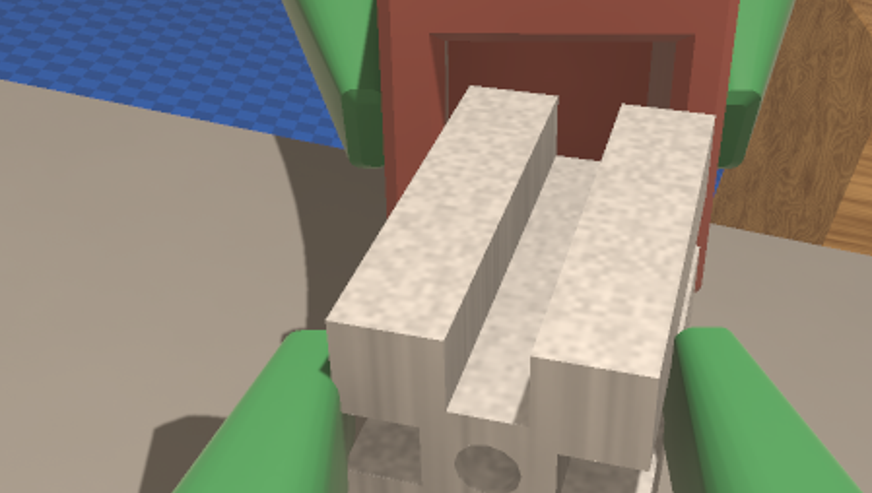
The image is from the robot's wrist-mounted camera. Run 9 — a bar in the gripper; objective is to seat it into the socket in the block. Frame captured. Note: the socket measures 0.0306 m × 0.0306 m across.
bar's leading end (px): (584, 204)
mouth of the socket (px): (557, 150)
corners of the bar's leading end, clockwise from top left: (470, 85), (715, 115), (691, 314), (473, 279)
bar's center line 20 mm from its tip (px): (550, 297)
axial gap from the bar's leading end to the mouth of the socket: 0.0134 m
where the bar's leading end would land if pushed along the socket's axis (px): (576, 152)

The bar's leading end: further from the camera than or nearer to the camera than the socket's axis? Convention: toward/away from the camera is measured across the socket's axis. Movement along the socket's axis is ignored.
further

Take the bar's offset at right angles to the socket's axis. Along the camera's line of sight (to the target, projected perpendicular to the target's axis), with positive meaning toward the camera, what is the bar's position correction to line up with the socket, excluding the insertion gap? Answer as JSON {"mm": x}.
{"mm": 0.8}

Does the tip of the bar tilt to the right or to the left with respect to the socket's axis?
right

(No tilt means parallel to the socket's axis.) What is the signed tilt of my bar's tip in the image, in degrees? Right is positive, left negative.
16°
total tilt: 16°
